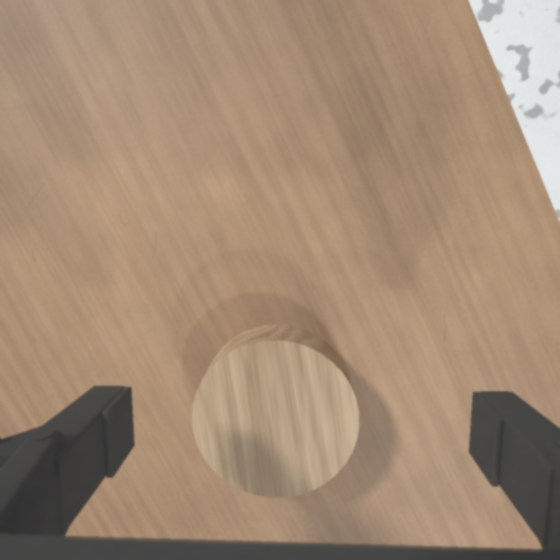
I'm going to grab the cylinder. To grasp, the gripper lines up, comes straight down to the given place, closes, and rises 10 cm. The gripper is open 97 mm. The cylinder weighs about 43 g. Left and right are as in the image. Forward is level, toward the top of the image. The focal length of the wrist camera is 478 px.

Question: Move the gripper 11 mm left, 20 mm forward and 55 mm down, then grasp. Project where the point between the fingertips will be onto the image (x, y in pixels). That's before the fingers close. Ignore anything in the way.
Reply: (271, 309)

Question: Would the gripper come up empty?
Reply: Yes

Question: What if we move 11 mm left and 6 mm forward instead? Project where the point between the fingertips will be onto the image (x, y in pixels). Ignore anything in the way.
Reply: (261, 398)

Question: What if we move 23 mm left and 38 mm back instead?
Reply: (222, 535)

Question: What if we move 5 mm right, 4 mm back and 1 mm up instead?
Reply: (316, 433)
